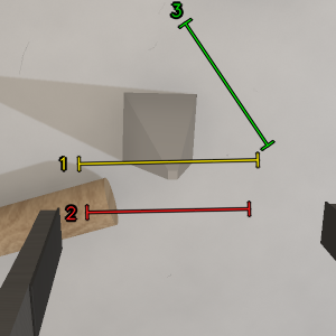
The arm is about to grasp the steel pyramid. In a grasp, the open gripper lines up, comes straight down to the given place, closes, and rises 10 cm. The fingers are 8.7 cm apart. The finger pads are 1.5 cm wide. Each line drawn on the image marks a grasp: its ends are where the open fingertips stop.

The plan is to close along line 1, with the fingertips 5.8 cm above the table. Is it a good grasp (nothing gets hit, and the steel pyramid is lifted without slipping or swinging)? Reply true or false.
true
